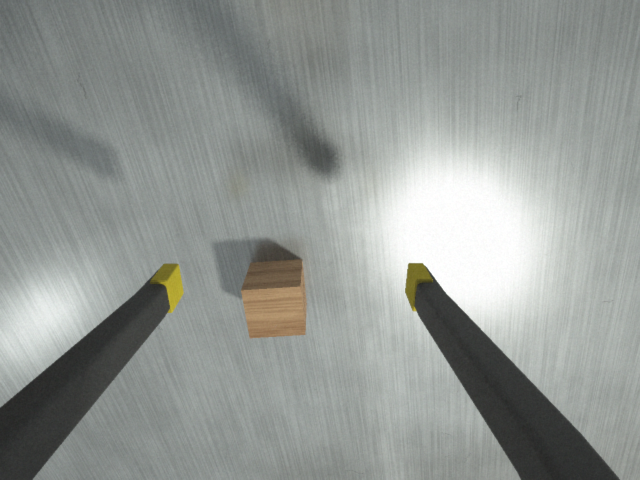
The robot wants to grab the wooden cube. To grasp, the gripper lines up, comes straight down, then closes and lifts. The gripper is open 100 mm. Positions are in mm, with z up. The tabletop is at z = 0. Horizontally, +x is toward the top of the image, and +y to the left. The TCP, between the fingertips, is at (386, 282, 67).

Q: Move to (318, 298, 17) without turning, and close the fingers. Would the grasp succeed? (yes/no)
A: no
